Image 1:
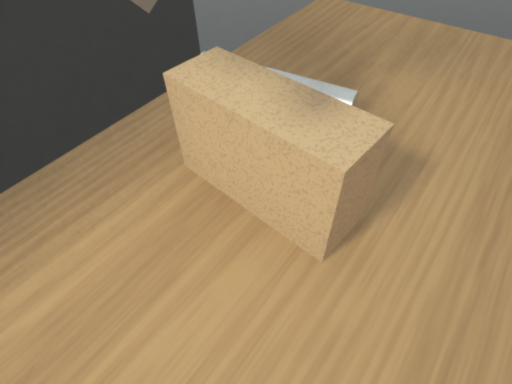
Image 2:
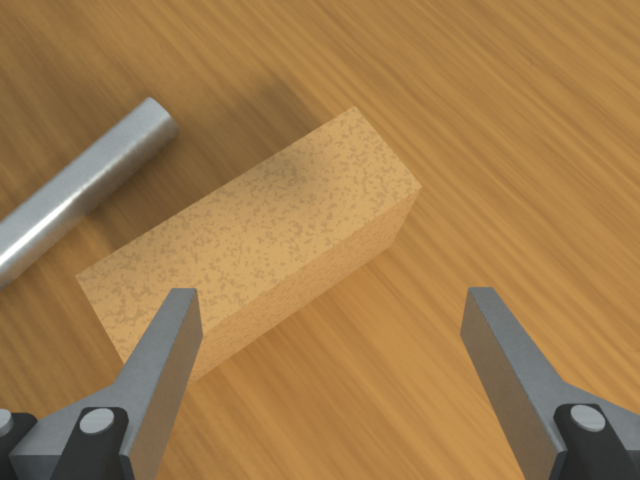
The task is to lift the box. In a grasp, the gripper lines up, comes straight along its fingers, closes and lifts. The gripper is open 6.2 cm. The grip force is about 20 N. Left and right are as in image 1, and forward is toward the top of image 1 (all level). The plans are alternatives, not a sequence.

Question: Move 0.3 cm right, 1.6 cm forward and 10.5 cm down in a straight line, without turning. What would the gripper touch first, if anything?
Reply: The box

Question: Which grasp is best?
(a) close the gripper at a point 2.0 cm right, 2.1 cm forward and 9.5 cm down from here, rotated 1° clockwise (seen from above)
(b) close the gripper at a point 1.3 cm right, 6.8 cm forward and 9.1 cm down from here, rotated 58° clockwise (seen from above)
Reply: (b)

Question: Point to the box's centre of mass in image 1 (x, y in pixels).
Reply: [266, 149]
